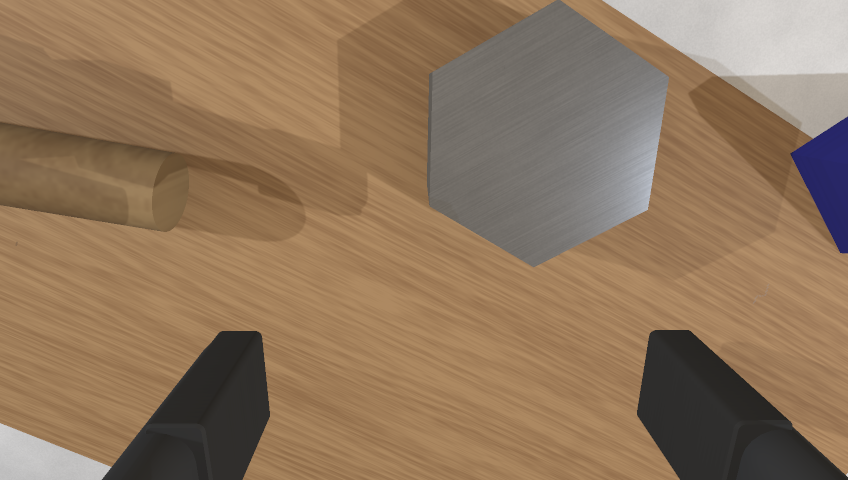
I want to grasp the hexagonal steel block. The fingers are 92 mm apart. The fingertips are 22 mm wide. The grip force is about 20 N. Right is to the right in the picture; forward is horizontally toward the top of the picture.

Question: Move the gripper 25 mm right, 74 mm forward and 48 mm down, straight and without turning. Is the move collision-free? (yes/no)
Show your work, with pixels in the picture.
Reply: Path of the gripper's tip: (455, 375) to (533, 62)
Height above the table: 102 mm to 55 mm
Nothing is in the way.
Answer: yes

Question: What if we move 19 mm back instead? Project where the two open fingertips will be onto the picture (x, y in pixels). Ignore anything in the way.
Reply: (274, 442) and (631, 440)

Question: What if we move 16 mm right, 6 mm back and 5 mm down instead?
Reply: (337, 383) and (692, 382)
